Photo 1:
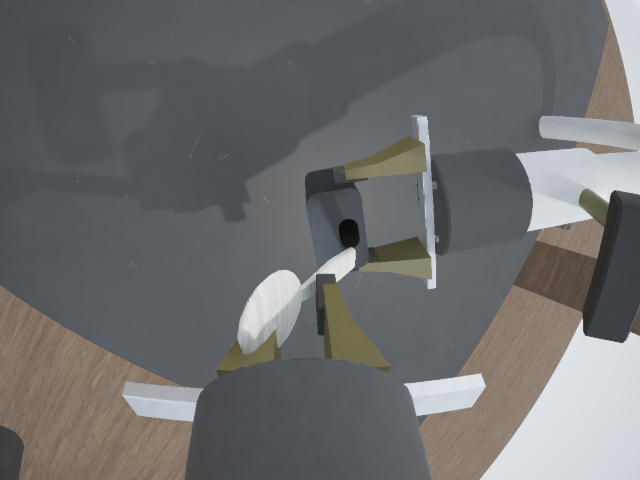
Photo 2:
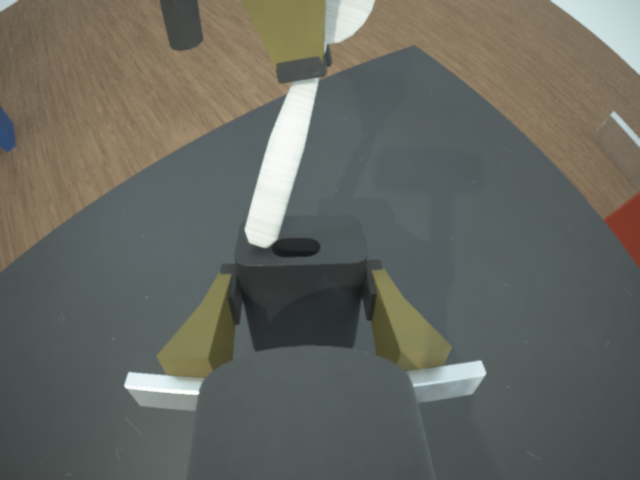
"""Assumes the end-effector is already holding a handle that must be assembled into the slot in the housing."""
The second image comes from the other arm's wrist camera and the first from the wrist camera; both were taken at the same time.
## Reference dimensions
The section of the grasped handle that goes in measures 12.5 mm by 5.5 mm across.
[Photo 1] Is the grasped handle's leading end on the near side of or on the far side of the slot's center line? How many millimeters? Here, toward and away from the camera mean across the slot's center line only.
far side, 13.7 mm
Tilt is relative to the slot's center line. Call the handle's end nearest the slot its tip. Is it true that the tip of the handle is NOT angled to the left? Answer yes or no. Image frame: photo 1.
yes
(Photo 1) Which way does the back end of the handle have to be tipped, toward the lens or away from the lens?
Away from the lens
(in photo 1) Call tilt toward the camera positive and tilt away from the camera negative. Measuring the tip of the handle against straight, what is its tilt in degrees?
-22°
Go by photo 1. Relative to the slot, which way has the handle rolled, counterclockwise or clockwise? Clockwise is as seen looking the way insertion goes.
clockwise
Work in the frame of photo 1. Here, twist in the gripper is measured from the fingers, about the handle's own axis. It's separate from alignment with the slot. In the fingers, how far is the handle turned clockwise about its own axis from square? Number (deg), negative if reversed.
3
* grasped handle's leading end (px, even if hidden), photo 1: (352, 257)
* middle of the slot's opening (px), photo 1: (349, 233)
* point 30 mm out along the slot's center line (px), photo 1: (357, 257)
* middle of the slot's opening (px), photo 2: (296, 247)
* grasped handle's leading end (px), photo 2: (258, 244)
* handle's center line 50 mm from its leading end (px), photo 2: (296, 110)
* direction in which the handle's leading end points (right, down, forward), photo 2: [-0.29, 0.92, 0.26]
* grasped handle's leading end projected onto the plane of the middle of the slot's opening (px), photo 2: (258, 247)
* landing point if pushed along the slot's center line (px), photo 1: (352, 255)
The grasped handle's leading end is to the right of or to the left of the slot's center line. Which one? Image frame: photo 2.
left
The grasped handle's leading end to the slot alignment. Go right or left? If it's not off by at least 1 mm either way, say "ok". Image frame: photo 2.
right
